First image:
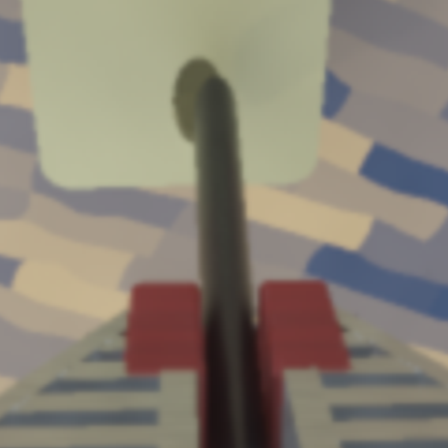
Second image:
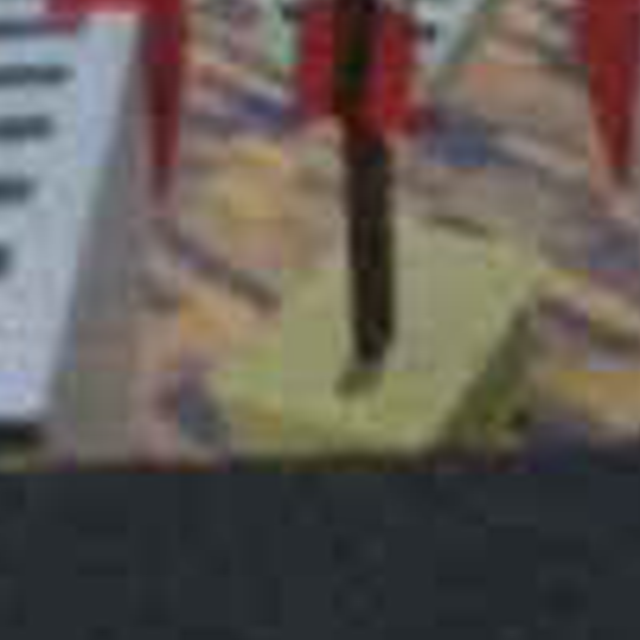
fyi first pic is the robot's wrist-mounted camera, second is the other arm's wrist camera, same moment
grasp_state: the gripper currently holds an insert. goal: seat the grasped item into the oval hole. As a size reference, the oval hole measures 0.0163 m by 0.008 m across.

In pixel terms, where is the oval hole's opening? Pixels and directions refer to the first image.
[198, 102]
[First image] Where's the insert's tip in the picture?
[215, 118]
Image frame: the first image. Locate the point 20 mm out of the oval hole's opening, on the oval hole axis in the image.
[201, 179]
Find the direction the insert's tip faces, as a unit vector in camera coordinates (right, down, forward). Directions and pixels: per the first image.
[-0.05, -0.76, 0.64]
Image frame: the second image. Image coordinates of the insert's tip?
[375, 342]
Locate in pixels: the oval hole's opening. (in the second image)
[362, 373]
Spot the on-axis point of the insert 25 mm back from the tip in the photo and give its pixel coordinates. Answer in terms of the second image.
[370, 225]
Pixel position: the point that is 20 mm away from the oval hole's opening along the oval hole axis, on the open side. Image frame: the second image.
[357, 282]
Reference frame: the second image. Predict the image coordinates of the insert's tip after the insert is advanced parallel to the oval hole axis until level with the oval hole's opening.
[377, 372]
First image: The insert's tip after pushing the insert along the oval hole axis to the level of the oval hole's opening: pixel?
[214, 94]
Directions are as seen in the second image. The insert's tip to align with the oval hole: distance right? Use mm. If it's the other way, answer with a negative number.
-3
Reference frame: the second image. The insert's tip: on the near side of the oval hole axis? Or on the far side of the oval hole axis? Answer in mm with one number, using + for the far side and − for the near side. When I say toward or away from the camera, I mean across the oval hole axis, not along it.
0
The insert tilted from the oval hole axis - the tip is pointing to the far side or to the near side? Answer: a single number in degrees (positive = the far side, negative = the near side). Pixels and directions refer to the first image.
0
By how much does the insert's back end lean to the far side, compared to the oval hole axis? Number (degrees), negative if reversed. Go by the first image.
0
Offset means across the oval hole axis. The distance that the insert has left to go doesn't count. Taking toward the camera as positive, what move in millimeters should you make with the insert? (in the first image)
-1 mm
